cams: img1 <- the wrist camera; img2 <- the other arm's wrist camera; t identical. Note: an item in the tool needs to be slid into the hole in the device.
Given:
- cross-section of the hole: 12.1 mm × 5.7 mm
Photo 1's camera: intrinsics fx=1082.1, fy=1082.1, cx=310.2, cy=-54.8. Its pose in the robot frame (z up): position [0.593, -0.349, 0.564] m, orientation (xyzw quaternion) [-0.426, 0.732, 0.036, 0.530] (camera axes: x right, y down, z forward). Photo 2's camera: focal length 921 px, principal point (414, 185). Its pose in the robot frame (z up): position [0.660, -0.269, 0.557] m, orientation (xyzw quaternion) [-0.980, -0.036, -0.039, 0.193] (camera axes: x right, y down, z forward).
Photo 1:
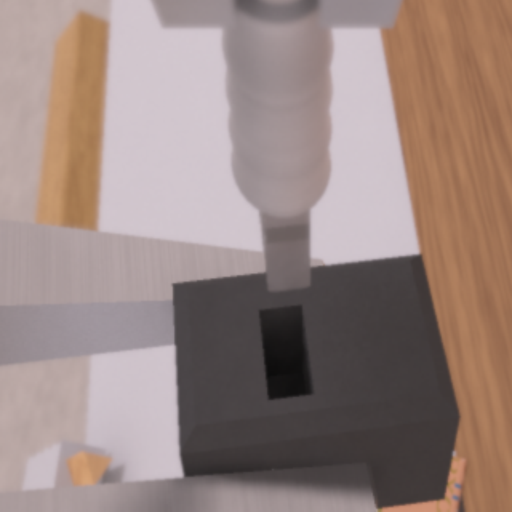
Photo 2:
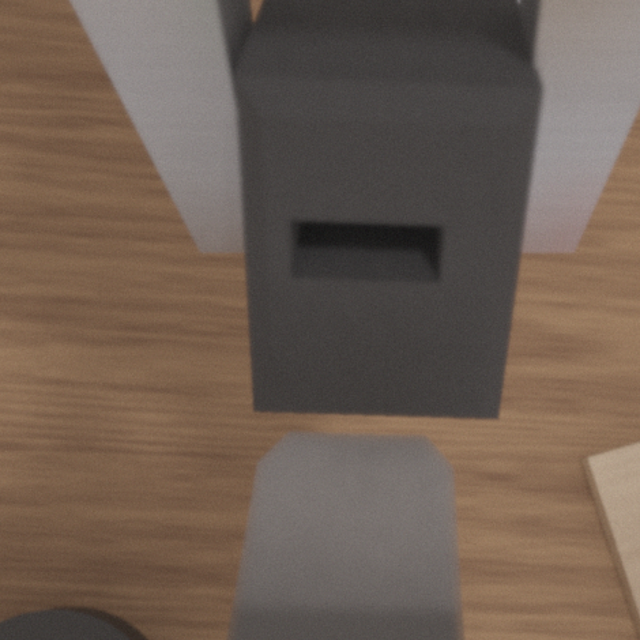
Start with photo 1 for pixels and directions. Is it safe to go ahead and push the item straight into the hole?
Yes. It's lined up and straight, so guide it straight in.
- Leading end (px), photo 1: (283, 258)
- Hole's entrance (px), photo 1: (285, 350)
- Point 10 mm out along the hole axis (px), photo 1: (284, 309)
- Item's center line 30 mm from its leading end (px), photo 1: (278, 81)
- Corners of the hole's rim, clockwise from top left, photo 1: (258, 309), (302, 304), (314, 394), (268, 400)
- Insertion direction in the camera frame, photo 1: [0.00, 0.75, 0.66]
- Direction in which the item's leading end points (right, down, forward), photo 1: [0.00, 0.75, 0.66]
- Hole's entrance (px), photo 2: (366, 252)
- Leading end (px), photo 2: (357, 453)
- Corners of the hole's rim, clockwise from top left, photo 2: (289, 219), (445, 225), (440, 283), (291, 278)
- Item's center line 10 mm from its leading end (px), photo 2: (349, 604)
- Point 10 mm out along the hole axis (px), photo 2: (361, 335)
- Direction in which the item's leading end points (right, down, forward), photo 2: [-0.01, -0.53, 0.85]
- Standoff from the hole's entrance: 21 mm
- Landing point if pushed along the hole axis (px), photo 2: (368, 254)
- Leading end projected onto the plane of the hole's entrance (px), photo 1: (287, 349)
